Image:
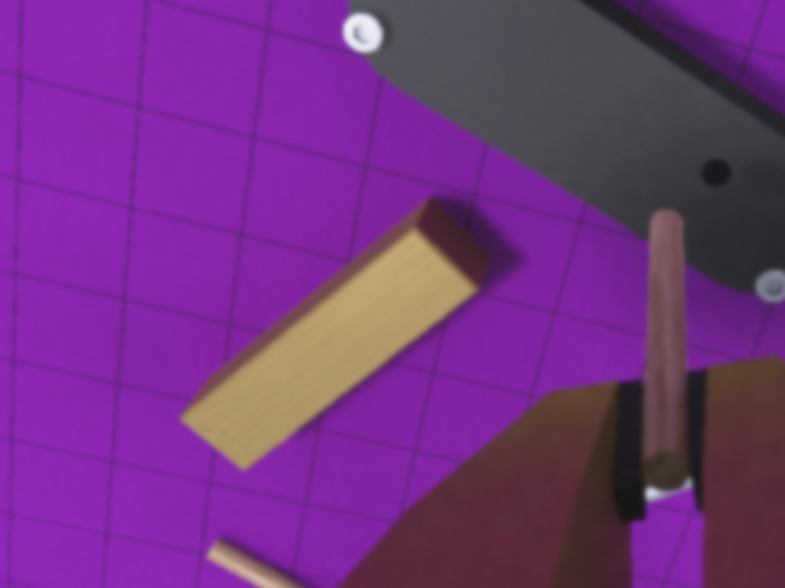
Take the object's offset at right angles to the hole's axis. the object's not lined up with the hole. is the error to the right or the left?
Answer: to the left
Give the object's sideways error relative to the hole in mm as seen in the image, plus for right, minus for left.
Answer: -8 mm
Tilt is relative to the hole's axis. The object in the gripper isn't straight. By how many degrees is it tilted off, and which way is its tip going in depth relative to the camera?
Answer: 2°, tip away from the camera
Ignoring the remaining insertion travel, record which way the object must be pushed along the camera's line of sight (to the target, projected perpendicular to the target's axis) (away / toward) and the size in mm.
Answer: Away, 3 mm
